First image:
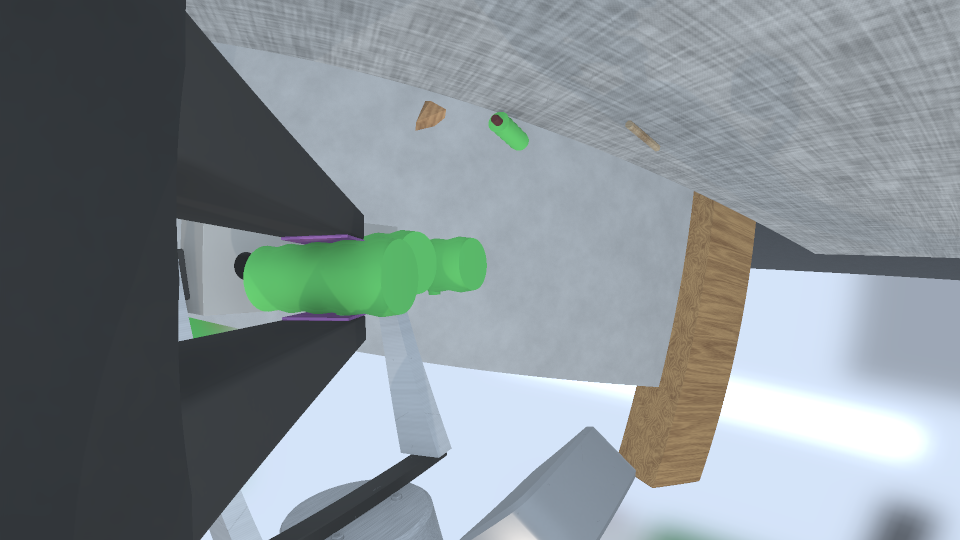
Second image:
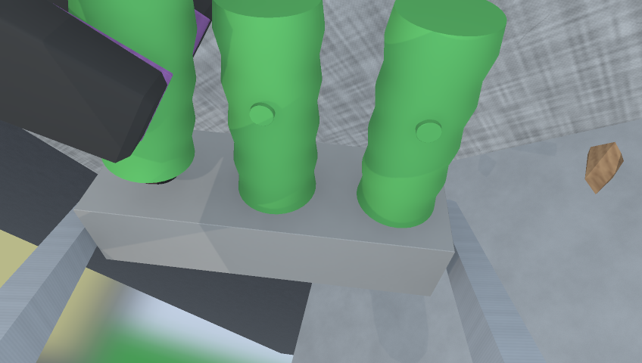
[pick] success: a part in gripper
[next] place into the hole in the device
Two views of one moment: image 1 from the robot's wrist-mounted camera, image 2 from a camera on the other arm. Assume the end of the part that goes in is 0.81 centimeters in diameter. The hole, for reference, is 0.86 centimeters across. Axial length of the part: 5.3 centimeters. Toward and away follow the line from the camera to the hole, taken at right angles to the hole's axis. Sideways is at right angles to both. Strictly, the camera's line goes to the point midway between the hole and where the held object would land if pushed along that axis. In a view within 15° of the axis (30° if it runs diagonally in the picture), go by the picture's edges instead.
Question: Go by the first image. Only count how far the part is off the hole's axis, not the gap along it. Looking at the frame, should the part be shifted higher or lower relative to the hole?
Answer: Higher
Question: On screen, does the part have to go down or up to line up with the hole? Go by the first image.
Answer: Up
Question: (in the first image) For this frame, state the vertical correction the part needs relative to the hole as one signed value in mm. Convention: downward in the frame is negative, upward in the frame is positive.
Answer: +4 mm
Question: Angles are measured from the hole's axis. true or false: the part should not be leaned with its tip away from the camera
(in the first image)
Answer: false
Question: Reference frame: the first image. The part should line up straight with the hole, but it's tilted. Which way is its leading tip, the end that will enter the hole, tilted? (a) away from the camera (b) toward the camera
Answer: b
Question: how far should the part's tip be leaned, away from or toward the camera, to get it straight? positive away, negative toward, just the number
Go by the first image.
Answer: +12°
